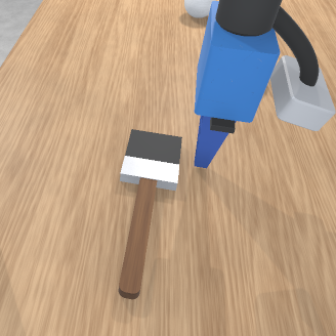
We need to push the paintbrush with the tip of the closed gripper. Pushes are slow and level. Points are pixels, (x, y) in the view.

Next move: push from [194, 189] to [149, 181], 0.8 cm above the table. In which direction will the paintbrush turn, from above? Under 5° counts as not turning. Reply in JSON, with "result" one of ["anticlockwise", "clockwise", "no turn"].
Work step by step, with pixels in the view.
In the view, it goes mostly left.
The center of mass is at [148, 181].
The push's line passes through the center of mass.
Pushing left, through the center of mass, slides it with almost no turn.
Answer: {"result": "no turn"}
